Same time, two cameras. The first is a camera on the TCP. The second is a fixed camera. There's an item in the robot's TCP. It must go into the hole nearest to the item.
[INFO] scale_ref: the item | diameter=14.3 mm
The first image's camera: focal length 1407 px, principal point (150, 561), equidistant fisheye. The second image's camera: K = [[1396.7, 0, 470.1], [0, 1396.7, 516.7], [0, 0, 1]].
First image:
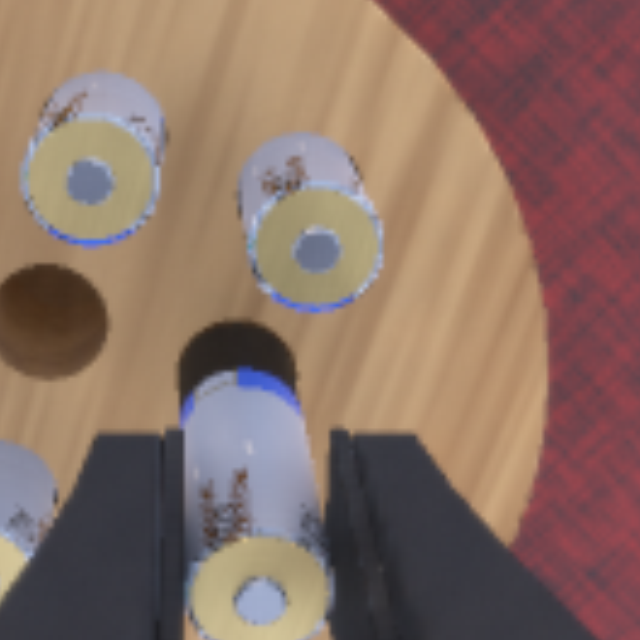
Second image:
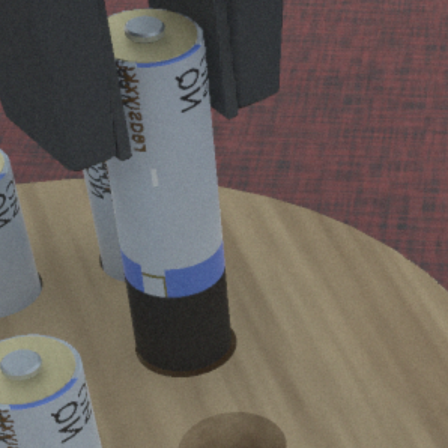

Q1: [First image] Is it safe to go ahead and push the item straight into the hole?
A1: No. Swing the item's rear end 2.4° towards the camera, pivoting on its tip. Then push it straight in.
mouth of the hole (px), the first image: (236, 377)
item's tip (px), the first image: (235, 375)
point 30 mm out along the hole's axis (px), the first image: (246, 483)
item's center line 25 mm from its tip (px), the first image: (246, 470)
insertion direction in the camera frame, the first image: [0.02, -0.49, 0.87]
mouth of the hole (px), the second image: (186, 344)
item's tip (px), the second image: (184, 341)
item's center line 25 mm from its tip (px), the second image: (166, 202)
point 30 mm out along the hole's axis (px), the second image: (158, 172)
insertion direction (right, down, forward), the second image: [-0.02, 0.69, 0.72]
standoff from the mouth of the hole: 0 mm
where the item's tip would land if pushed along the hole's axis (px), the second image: (184, 343)
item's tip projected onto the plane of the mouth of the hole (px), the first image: (235, 374)
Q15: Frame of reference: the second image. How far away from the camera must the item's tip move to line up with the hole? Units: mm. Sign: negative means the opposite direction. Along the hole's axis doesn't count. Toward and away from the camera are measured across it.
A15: 0
